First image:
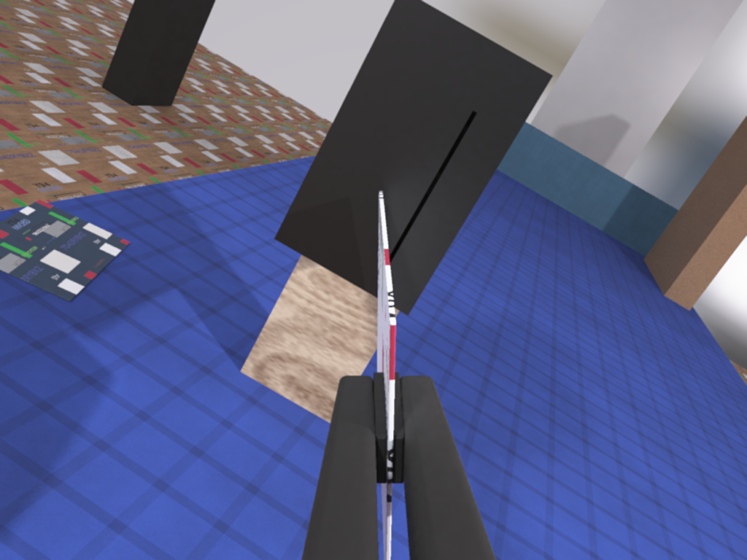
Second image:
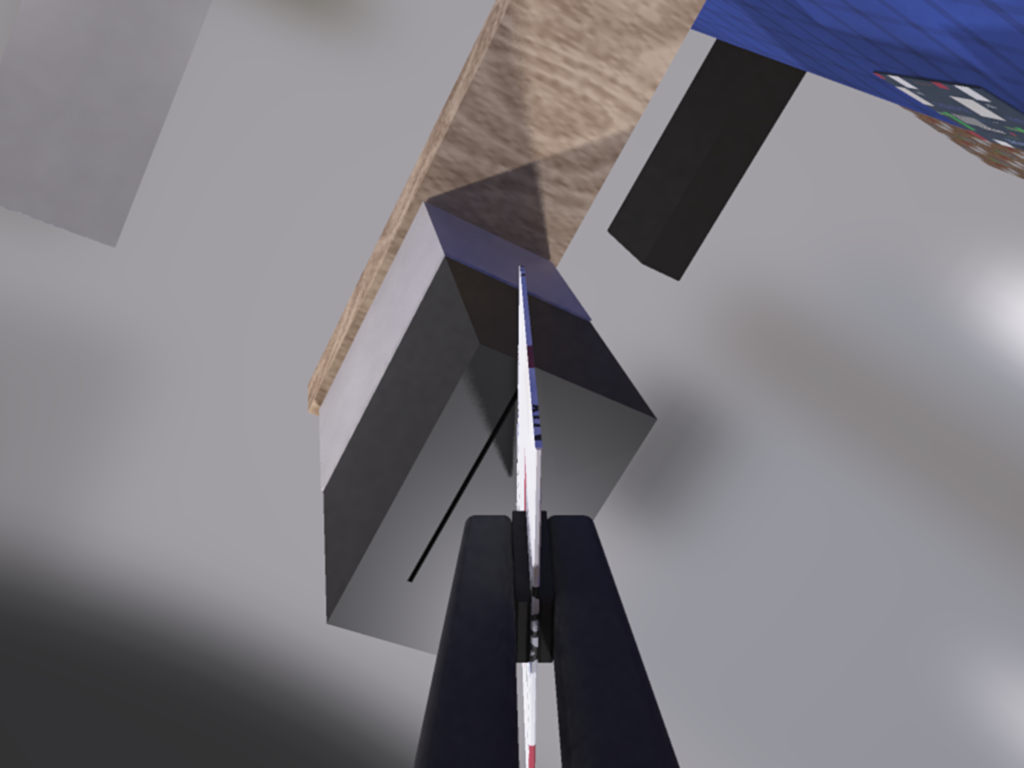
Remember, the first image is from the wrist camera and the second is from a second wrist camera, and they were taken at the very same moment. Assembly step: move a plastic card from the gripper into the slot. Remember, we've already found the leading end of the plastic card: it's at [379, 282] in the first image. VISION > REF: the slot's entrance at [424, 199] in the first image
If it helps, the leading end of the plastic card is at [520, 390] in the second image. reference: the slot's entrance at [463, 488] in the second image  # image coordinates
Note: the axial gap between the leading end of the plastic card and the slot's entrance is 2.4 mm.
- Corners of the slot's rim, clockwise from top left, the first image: [471, 113], [475, 116], [382, 277], [378, 275]
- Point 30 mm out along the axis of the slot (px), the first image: [413, 220]
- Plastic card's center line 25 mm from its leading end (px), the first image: [381, 318]
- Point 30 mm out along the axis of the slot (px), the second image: [484, 570]
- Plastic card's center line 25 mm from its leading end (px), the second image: [523, 440]
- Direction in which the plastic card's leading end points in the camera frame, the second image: [-0.01, -0.36, 0.93]
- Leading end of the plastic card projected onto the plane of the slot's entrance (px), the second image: [518, 385]
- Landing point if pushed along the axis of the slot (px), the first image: [380, 280]
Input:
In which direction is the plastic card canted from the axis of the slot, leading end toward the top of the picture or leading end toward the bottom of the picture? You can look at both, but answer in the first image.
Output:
Up
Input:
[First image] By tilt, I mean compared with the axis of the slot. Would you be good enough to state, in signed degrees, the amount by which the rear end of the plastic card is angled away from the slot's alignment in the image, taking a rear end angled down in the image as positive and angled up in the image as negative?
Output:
+5°
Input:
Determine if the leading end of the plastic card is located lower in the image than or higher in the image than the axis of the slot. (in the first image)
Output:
Lower
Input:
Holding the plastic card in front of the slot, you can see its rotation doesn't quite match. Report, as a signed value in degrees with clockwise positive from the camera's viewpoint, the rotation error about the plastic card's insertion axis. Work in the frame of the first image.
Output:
-28 degrees
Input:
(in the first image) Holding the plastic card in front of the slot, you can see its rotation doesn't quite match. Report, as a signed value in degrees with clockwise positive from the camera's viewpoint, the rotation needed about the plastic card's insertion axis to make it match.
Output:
+28 degrees
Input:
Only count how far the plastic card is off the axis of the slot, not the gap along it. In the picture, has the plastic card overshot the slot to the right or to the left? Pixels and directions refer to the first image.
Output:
It has overshot to the left.
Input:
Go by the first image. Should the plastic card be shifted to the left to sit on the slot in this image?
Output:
No
